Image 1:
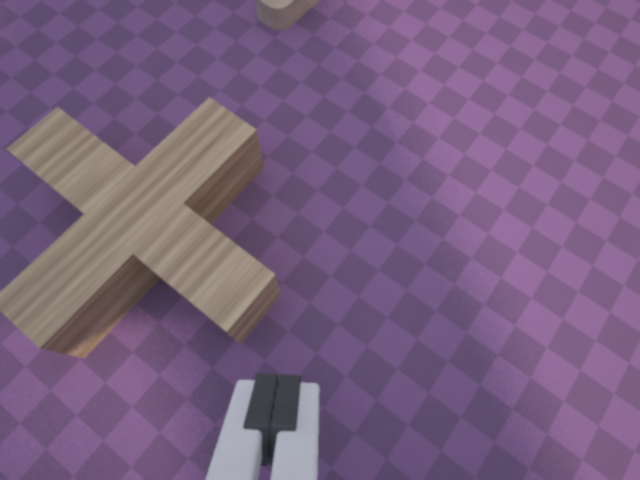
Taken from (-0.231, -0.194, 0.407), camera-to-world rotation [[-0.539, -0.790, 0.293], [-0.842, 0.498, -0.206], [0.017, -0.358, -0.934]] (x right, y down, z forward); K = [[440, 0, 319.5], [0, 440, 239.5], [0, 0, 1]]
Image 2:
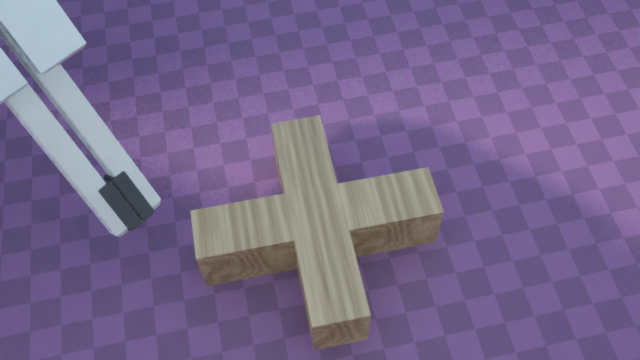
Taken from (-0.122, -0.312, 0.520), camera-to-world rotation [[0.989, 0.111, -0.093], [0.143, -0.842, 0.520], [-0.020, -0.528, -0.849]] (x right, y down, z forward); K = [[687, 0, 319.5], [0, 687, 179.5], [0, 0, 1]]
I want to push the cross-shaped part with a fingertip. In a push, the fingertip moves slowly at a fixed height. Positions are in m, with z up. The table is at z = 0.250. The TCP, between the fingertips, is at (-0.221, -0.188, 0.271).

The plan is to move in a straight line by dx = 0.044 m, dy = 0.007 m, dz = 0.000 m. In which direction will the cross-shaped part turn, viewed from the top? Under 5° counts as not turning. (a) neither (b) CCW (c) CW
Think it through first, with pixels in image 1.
The push goes from (278, 391) to (188, 281).
In image 1, it goes mostly up.
The center of mass is at (148, 224). Projected to the push's height, it's at (140, 215).
The push's line passes through the center of mass.
Pushing up, through the center of mass, slides it with almost no turn.
Answer: a

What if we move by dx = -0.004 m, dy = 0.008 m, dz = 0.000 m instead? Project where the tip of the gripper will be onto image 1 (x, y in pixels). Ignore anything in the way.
(261, 421)

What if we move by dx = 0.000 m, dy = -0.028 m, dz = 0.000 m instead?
(356, 340)
